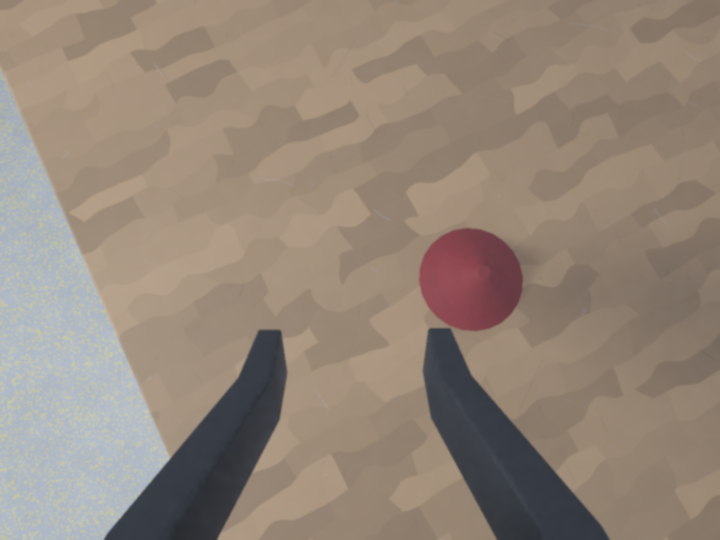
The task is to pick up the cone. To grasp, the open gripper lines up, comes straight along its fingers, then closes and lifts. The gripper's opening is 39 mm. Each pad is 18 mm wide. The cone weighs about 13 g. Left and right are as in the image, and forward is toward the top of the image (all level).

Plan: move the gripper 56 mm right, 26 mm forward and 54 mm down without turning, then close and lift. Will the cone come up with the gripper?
No
